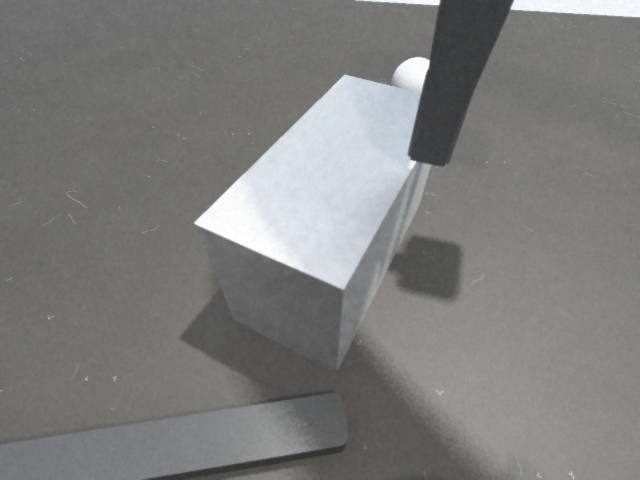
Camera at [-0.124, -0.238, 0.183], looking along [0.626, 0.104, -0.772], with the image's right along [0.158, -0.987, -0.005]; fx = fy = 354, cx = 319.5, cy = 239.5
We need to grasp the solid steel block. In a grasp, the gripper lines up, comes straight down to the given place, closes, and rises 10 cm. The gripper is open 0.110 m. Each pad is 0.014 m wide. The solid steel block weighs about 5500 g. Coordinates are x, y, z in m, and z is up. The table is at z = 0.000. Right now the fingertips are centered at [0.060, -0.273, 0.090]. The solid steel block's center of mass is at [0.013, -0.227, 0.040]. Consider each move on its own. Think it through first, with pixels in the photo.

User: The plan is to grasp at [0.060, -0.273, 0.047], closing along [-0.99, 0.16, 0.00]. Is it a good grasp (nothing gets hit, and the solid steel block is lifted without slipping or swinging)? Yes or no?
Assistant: Open fingertips: [410, 220] and [435, 111]
Their height above the table: 0.047 m
Way in: a finger hits the solid steel block at [412, 167].
Answer: No

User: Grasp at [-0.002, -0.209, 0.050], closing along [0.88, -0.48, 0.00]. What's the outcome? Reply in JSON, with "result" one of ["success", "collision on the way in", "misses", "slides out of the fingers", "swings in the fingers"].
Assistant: Open fingertips: [223, 287] and [363, 161]
Their height above the table: 0.050 m
Way in: a finger hits the solid steel block at [356, 110].
Answer: {"result": "collision on the way in"}
